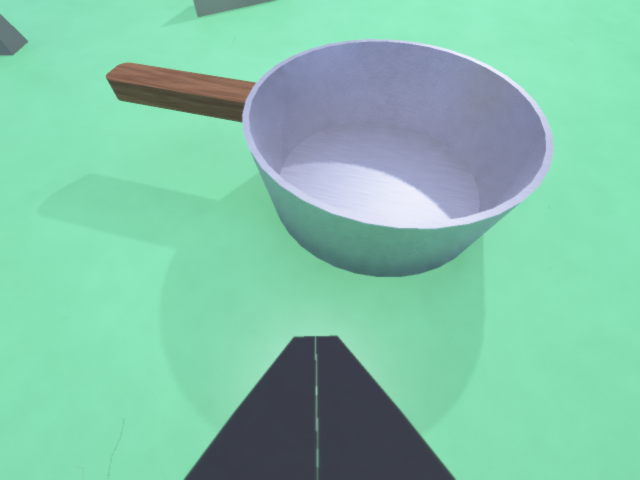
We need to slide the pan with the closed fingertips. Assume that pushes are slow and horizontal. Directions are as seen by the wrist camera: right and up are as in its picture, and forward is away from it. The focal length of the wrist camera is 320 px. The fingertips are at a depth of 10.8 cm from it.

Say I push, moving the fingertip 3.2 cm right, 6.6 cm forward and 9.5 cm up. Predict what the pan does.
It slides along with almost no turn.

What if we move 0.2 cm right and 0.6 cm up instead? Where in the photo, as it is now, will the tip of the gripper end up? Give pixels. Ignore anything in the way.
(322, 333)

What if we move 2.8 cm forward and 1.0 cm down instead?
(316, 353)

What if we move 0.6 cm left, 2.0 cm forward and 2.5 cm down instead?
(300, 396)

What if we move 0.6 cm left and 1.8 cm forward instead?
(301, 335)
